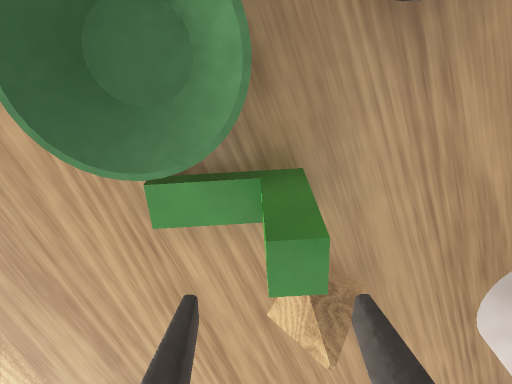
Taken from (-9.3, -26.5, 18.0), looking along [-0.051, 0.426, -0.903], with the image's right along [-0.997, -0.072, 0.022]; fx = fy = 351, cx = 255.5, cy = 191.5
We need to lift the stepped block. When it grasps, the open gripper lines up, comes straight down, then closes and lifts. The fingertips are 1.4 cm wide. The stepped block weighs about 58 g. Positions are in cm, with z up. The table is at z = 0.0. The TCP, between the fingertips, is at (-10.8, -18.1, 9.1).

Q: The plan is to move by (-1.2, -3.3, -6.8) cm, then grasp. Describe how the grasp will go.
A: The fingers miss it, and close on air.

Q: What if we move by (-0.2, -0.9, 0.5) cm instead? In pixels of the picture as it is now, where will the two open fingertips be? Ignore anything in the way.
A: (203, 300) and (370, 299)

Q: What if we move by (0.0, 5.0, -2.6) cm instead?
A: (205, 350) and (317, 349)
